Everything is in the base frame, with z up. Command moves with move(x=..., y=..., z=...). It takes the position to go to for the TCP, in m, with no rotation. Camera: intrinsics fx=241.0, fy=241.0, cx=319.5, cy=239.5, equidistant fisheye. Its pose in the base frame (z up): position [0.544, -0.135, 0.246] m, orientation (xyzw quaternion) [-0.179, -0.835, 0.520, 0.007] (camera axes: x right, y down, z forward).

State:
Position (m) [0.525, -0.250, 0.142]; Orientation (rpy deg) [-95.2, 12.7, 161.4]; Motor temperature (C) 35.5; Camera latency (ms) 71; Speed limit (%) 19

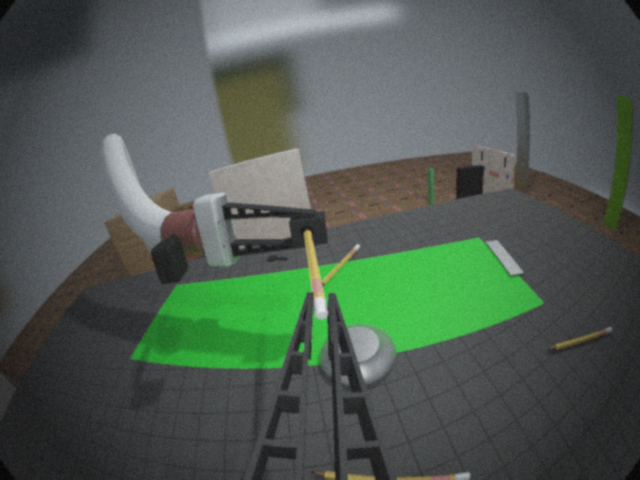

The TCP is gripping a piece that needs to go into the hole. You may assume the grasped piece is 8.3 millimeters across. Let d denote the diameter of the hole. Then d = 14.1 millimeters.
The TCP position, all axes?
[0.525, -0.250, 0.142]

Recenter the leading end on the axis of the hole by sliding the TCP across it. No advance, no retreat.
move(x=0.526, y=-0.250, z=0.140)

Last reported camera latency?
71 ms
